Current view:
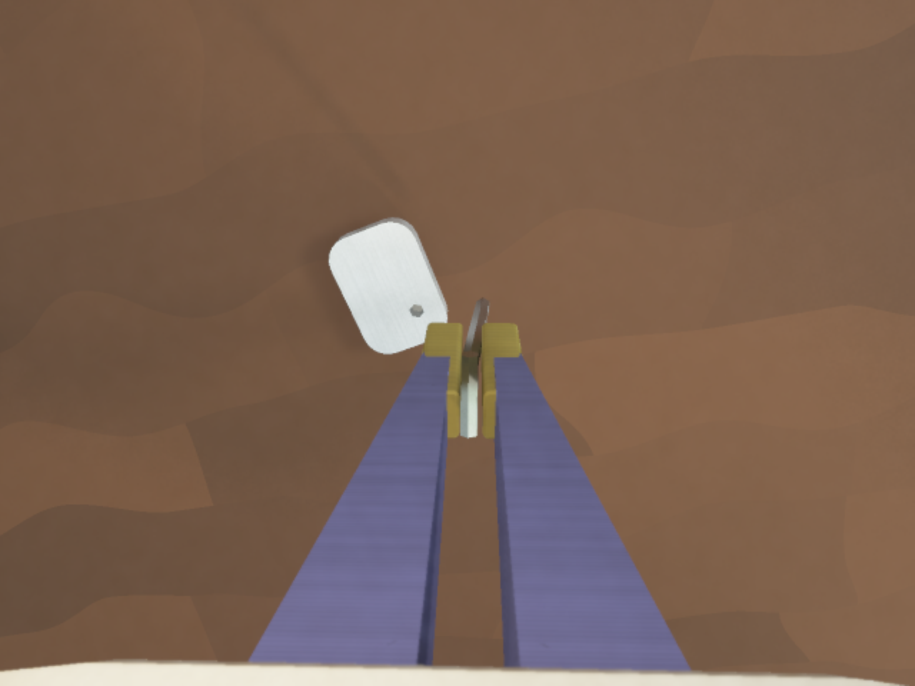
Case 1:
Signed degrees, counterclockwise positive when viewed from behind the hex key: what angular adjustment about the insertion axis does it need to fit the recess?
+21.3
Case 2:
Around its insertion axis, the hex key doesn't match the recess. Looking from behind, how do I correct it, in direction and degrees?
Counter-clockwise by 21.3°
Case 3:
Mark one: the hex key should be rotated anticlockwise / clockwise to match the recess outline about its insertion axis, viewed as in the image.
anticlockwise
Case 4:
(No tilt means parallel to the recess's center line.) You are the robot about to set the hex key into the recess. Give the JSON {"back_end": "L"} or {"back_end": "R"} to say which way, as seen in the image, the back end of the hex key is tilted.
{"back_end": "L"}
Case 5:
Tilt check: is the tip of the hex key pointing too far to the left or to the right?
right
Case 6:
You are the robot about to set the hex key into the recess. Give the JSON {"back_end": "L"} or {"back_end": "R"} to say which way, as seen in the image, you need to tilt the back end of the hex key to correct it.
{"back_end": "R"}
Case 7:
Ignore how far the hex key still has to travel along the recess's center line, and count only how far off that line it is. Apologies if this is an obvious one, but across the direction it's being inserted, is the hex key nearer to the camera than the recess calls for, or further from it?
nearer
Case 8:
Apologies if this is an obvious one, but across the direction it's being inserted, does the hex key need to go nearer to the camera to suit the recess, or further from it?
further
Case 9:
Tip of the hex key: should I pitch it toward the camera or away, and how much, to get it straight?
Toward, 4.0°
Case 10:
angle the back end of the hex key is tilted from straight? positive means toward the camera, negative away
+4.0°
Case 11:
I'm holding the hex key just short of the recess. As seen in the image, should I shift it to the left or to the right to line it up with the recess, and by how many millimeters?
To the left, 20.0 mm
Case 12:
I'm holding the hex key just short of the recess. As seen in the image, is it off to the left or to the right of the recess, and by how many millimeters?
To the right, 20.0 mm
